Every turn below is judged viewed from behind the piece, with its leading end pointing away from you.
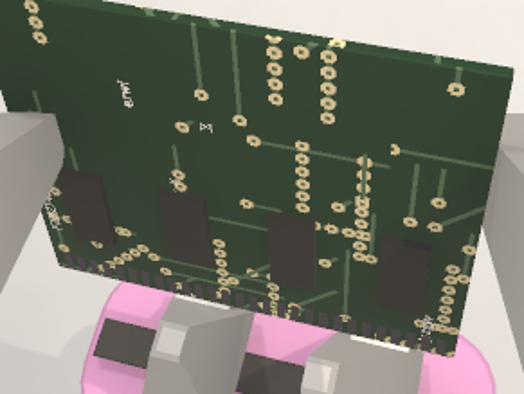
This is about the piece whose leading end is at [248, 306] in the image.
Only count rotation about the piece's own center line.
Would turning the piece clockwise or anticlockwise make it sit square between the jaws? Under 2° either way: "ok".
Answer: anticlockwise
